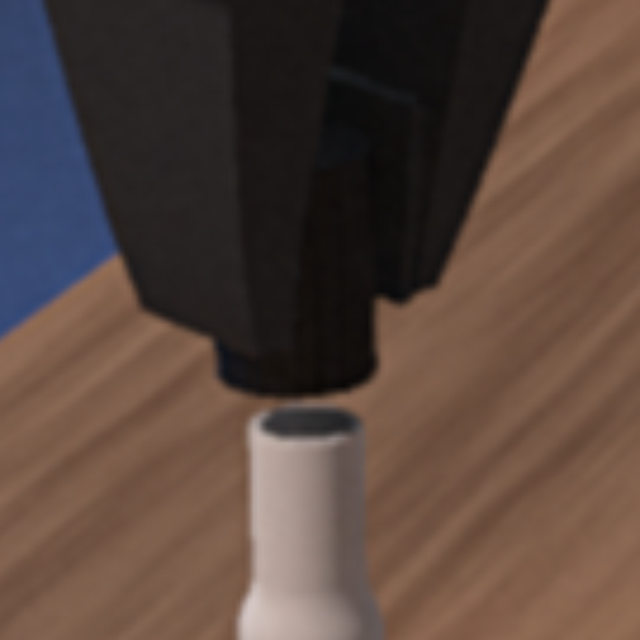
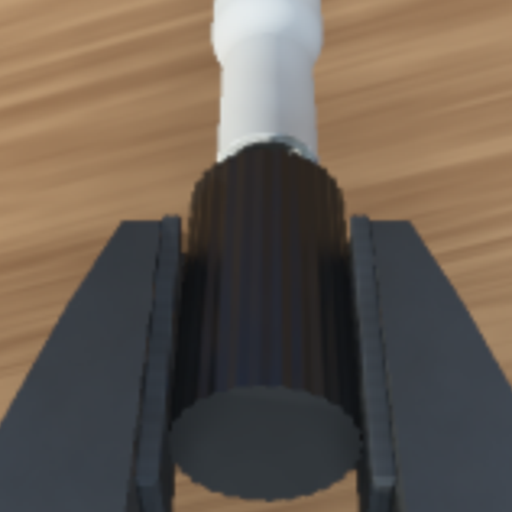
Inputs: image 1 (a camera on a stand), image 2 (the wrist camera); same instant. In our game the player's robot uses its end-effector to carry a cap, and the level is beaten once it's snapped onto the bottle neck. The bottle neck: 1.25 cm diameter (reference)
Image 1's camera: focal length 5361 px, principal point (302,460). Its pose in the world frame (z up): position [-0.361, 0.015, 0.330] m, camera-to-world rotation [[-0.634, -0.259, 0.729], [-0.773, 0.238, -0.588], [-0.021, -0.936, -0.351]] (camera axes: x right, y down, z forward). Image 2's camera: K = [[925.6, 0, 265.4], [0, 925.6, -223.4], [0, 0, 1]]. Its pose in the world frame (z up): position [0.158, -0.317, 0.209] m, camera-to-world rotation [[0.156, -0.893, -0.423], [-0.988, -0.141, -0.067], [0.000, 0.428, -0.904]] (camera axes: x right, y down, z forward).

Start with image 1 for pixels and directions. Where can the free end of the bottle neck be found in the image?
(306,423)
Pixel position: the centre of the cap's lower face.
(296,371)
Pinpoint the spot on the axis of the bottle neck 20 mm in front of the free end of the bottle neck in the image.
(302,249)
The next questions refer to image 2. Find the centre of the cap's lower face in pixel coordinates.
(267,204)
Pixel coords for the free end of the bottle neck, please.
(268,171)
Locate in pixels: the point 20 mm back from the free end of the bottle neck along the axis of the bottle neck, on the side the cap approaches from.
(268,330)
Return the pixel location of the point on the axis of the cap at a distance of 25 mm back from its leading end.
(264,436)
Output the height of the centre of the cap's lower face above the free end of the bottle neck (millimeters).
6 mm
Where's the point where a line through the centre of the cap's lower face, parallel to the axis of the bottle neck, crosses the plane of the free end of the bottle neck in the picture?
(267,164)
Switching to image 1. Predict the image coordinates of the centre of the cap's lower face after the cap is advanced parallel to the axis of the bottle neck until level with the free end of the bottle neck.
(298,421)
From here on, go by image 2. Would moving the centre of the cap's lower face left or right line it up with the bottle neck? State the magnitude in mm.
0 mm
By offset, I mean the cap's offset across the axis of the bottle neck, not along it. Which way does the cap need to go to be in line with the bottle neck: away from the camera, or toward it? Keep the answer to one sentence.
It needs to go away from the camera.
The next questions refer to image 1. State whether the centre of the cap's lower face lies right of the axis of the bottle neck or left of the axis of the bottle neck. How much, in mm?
Left, 1 mm
